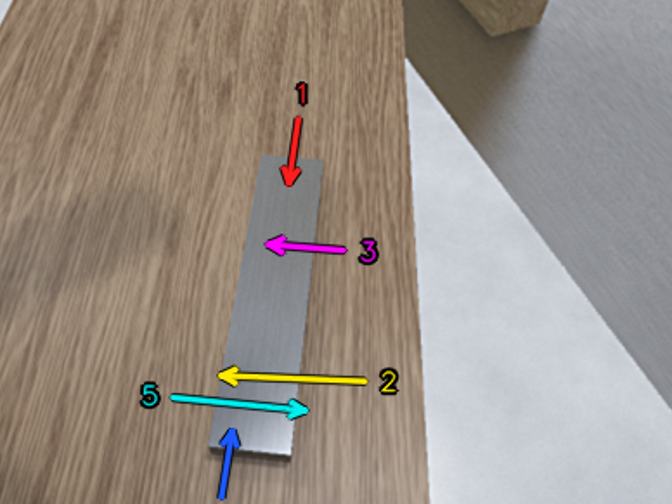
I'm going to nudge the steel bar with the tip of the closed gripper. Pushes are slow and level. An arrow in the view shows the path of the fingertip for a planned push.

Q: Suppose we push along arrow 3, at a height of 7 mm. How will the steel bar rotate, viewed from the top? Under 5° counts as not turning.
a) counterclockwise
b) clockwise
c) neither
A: a

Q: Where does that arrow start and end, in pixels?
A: From (343, 250) to (268, 244)
